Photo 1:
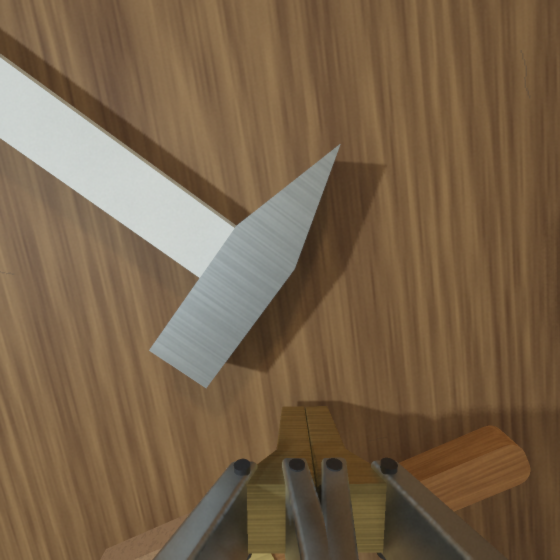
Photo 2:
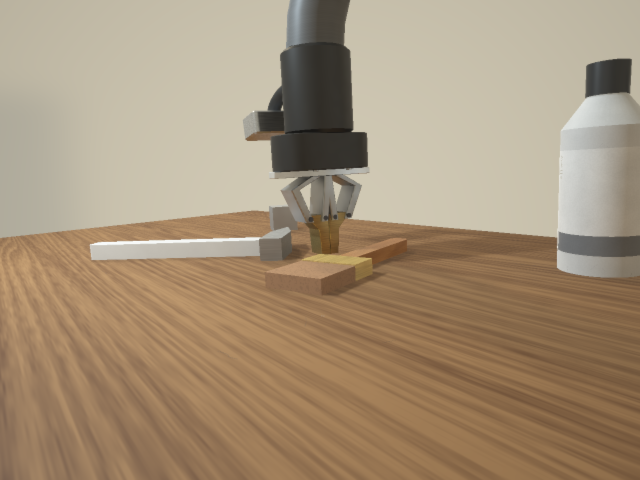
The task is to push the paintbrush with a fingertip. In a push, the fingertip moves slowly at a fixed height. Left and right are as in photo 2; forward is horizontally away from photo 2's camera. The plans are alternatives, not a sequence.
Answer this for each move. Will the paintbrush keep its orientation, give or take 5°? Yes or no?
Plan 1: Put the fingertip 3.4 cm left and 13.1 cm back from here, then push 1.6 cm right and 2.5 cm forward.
Yes
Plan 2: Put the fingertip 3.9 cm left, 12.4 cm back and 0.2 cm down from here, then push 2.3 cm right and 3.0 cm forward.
Yes
